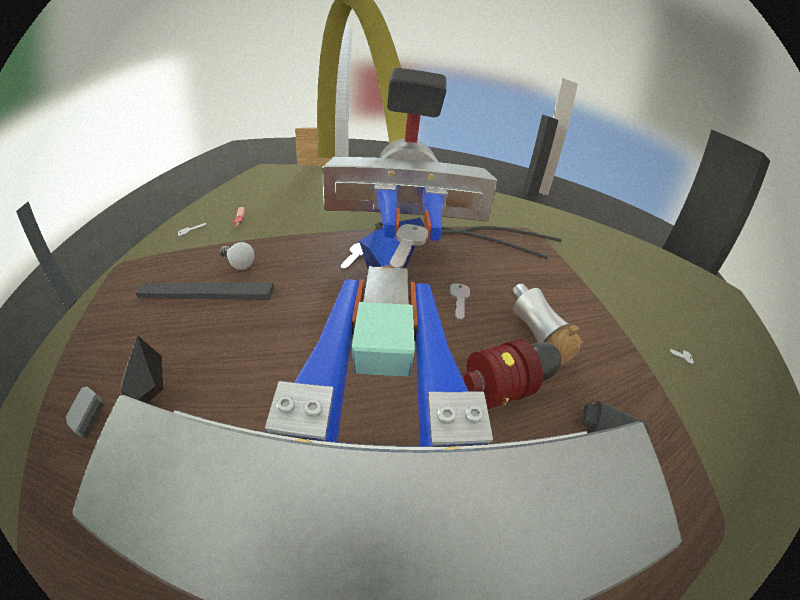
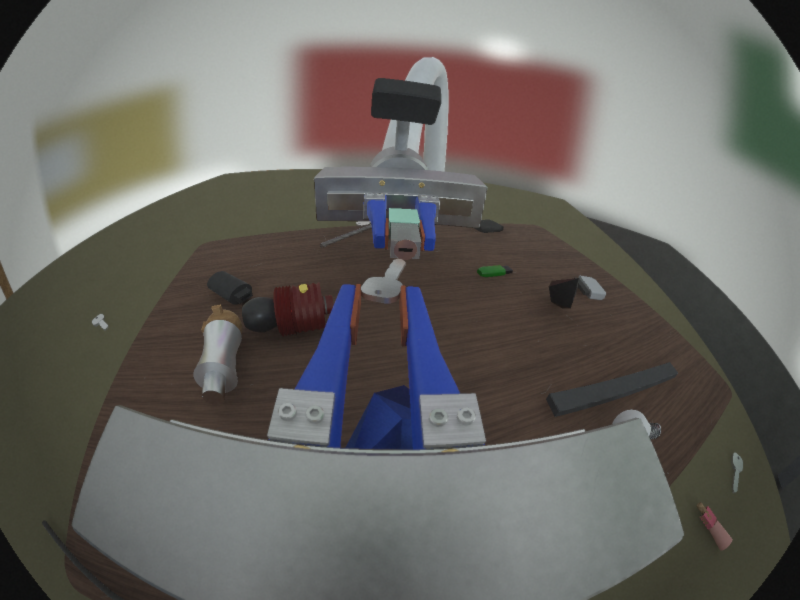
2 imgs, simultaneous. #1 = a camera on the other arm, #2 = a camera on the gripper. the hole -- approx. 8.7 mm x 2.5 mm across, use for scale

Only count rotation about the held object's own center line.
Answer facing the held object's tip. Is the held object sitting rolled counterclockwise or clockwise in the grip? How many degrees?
1 degree counterclockwise
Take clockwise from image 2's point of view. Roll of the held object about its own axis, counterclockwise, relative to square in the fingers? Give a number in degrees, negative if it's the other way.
-1
